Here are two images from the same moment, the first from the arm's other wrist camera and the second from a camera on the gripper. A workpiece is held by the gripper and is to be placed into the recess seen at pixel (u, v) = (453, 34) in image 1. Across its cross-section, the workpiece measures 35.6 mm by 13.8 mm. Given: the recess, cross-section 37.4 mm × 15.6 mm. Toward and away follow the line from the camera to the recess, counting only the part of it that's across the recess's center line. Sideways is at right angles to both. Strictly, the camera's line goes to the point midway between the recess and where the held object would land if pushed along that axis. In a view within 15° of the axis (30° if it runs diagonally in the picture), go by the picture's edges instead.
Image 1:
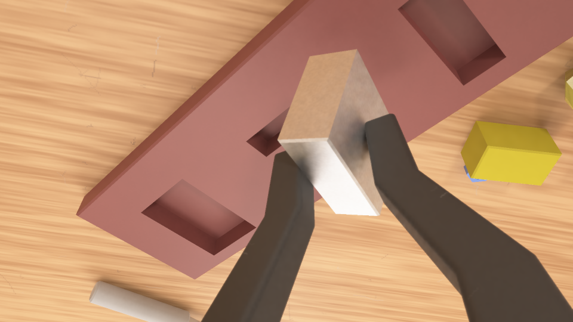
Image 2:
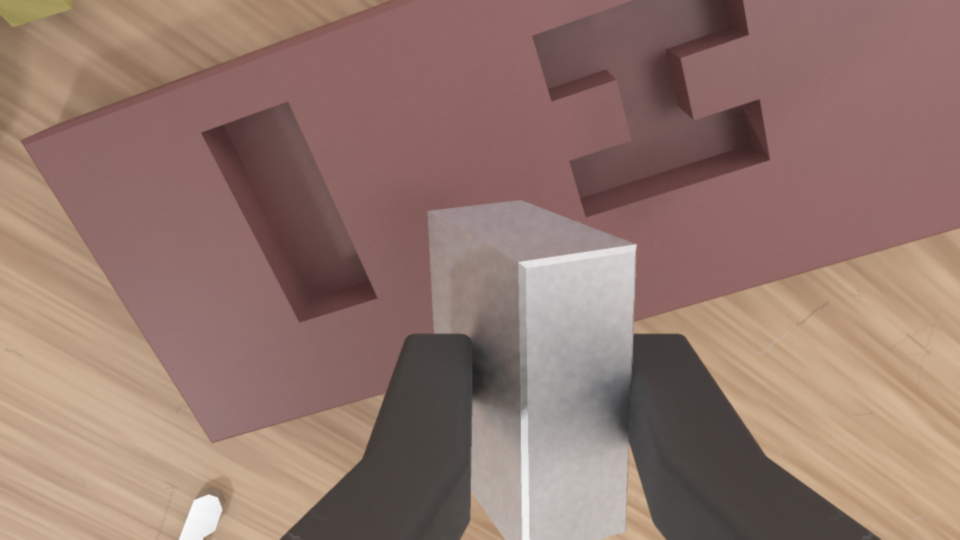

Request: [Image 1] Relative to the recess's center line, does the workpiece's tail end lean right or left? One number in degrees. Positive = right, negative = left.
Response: -22.8
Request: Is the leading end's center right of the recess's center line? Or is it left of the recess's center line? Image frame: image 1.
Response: Left
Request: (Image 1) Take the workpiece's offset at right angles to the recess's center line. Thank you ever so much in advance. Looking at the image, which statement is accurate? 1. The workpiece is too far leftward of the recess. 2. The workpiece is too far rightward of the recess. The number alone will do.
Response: 1
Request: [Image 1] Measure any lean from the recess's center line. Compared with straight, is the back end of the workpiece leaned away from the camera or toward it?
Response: Away from the camera
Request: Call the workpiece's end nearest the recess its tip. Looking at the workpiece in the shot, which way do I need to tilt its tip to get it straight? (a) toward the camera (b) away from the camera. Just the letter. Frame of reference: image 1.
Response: b
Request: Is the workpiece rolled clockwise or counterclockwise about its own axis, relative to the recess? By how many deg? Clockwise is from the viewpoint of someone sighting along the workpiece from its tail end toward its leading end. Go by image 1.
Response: Clockwise, 18.8°
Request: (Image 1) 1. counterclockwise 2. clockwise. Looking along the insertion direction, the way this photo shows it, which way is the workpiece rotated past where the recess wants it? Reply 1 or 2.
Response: 2
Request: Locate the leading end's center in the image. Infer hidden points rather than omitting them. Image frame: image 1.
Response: x=357, y=96
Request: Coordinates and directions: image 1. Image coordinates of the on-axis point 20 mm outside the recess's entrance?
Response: x=471, y=67
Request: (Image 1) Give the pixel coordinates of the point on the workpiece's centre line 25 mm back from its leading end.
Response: x=335, y=169
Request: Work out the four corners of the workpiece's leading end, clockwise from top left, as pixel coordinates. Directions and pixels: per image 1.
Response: x=312, y=56, x=356, y=49, x=397, y=132, x=358, y=133
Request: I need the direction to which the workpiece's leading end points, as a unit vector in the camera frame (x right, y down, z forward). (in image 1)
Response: [0.30, -0.83, 0.48]
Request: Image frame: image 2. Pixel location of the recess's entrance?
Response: x=294, y=220
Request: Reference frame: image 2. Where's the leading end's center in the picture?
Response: x=477, y=325
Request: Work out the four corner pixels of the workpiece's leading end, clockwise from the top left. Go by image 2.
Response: x=430, y=213, x=515, y=203, x=519, y=422, x=442, y=441
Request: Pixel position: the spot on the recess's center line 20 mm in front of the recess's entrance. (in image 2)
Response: x=261, y=270
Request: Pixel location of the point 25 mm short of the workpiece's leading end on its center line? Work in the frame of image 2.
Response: x=563, y=397
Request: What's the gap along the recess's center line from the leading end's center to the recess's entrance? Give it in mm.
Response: 24 mm
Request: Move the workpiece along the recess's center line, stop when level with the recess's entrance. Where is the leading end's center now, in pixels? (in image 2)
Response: x=478, y=256
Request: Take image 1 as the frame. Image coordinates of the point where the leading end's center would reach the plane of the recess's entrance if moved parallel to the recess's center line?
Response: x=350, y=54
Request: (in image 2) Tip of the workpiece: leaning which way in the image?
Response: Left
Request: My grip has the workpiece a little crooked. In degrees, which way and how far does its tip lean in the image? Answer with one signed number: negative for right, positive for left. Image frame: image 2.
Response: 18.7°
